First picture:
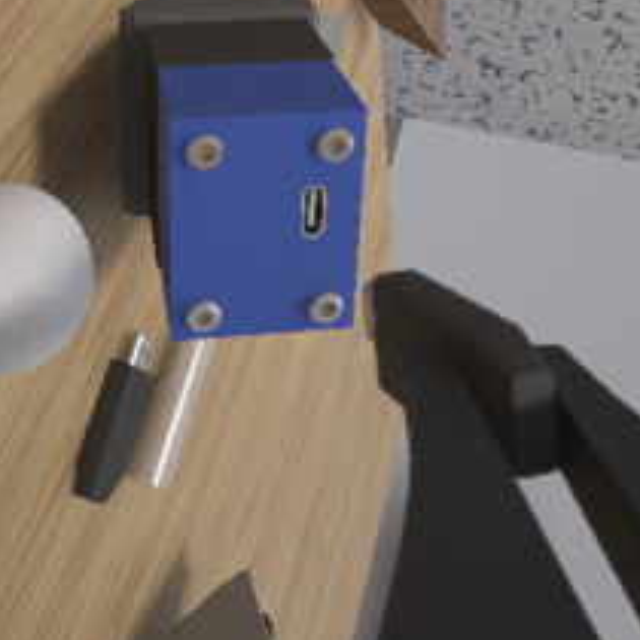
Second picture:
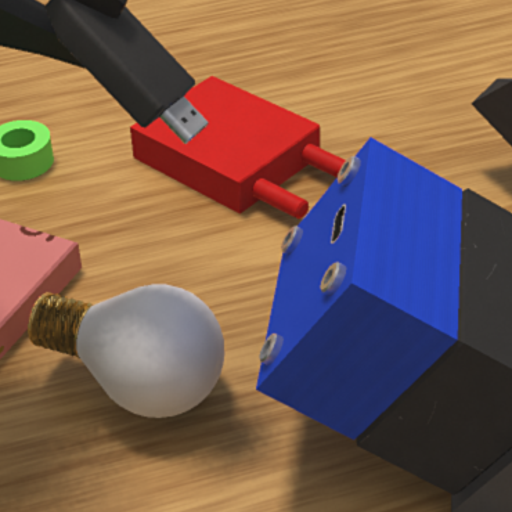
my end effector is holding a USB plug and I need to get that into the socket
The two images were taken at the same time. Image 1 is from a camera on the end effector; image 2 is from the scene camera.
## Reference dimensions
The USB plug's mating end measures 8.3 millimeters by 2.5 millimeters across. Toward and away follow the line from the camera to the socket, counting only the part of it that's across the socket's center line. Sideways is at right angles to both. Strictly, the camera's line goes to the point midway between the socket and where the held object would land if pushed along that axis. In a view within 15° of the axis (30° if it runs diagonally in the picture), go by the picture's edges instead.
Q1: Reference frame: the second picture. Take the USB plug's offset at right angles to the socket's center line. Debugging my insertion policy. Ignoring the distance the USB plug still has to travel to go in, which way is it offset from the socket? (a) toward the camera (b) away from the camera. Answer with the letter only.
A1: b
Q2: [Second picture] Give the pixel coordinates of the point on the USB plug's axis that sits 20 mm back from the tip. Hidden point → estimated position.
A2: [121, 53]
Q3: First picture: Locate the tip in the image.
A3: [371, 311]
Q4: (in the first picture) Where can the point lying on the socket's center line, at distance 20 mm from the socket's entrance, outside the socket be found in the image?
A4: [347, 284]
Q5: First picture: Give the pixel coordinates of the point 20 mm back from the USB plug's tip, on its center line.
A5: [452, 366]
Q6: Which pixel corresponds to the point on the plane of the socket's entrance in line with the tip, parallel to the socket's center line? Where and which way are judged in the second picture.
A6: [340, 212]
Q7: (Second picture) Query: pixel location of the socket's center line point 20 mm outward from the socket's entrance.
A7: [244, 172]
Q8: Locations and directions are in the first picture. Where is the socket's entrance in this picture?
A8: [313, 211]
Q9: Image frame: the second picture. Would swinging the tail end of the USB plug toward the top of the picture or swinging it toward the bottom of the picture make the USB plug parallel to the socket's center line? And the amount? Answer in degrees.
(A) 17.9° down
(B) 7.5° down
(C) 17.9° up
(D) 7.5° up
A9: A
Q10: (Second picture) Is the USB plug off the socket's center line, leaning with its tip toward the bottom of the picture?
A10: Yes
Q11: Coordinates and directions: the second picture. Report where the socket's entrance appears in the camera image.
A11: [338, 223]
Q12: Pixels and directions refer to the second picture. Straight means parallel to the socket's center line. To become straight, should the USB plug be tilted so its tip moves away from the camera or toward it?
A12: It should be tilted so its tip moves away from the camera.
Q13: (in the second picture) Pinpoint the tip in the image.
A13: [197, 133]
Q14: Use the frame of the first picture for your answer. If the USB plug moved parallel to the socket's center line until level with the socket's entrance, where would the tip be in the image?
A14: [314, 193]
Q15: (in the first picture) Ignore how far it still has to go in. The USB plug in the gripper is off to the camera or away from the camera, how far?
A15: To the camera, 3.0 mm.
